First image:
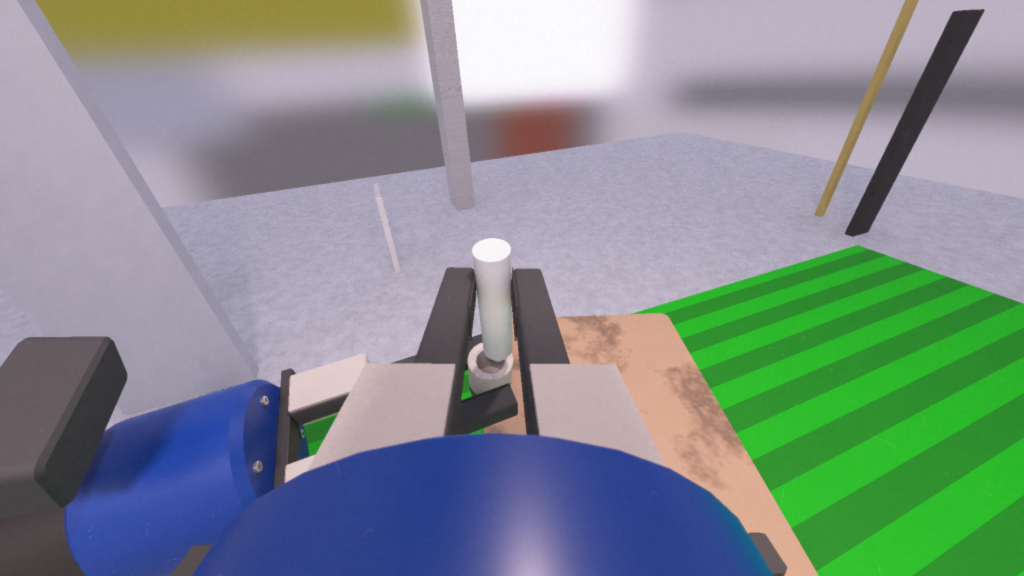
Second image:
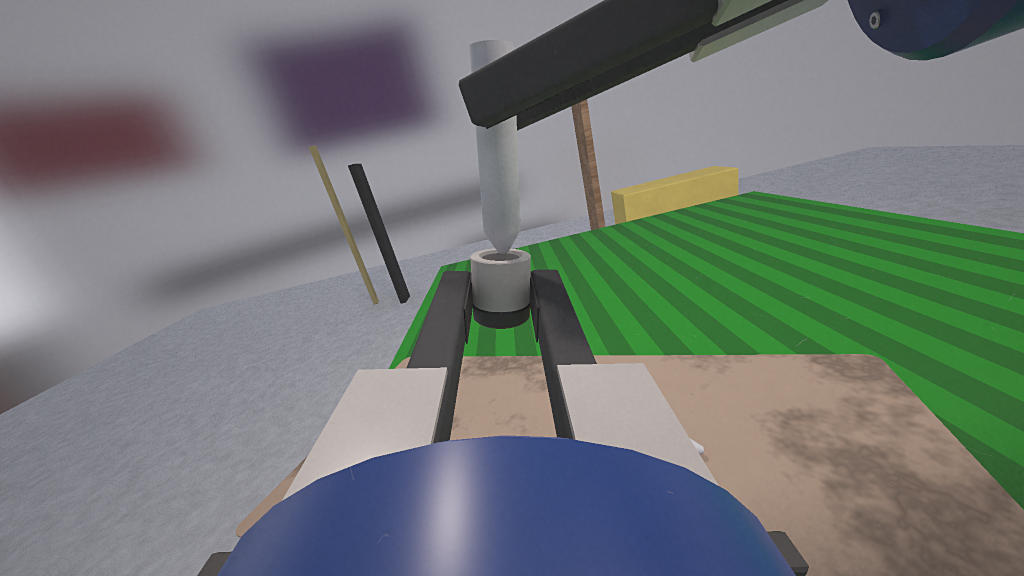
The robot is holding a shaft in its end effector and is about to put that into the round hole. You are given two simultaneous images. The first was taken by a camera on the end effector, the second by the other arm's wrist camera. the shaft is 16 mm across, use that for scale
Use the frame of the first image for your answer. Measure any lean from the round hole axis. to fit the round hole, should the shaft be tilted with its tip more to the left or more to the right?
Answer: left
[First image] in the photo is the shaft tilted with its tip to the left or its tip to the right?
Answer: right
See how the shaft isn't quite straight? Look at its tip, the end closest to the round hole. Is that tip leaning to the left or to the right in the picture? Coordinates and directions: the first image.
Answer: Right
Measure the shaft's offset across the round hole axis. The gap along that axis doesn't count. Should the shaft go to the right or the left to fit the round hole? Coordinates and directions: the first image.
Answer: It should go to the left.
